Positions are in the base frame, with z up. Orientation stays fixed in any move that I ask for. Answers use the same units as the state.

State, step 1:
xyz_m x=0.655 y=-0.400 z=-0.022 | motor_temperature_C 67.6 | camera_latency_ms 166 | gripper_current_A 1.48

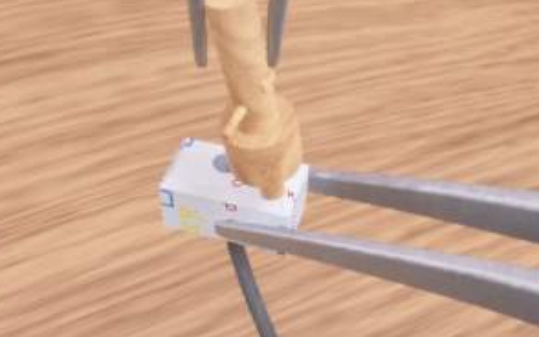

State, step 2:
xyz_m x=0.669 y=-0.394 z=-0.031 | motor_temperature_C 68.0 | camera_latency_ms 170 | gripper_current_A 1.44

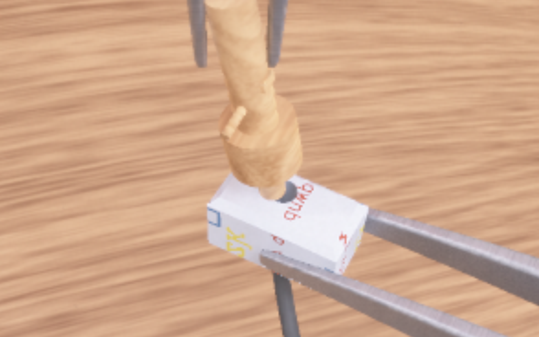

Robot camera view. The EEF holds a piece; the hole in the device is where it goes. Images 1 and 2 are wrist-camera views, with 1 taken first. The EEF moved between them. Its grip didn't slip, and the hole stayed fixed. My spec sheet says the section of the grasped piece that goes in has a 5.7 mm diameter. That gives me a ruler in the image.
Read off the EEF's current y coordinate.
-0.394
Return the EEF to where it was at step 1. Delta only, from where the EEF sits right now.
x=-0.014 y=-0.006 z=0.009
